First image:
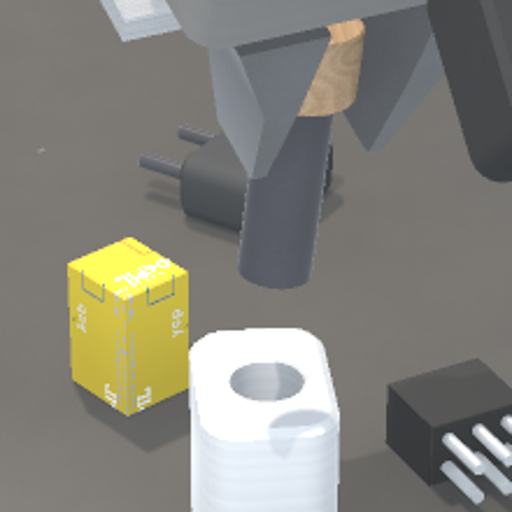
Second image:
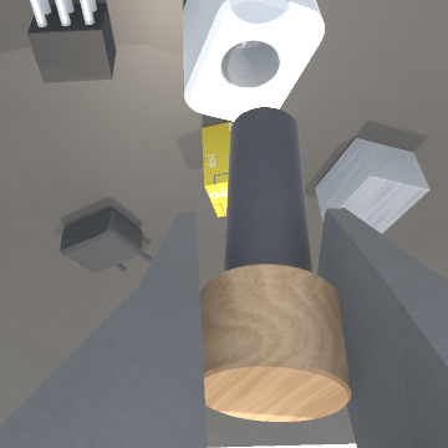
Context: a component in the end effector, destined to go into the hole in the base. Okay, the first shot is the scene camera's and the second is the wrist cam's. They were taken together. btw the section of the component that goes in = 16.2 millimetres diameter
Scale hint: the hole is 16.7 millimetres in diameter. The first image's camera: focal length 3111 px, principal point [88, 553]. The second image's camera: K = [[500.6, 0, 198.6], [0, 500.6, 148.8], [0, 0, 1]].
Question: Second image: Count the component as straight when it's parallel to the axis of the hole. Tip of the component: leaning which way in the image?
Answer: Right
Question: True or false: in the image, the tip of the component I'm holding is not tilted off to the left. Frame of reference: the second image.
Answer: True
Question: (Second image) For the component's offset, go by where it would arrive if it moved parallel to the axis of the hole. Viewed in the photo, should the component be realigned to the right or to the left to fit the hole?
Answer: Left
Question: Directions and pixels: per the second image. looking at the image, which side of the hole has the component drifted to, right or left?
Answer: right
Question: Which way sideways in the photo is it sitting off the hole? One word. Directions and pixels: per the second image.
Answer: right
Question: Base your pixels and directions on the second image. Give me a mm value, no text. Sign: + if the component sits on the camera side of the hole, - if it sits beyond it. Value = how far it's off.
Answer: 3.4
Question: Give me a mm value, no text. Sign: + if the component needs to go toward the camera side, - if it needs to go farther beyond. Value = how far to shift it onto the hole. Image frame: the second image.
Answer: -3.4
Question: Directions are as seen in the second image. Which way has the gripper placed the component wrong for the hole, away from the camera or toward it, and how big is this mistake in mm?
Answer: Toward the camera, 3.4 mm.
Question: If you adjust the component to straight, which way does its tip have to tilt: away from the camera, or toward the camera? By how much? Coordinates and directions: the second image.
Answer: Toward the camera, 3 degrees
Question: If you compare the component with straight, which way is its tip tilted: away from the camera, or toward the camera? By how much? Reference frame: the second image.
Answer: Away from the camera, 3 degrees
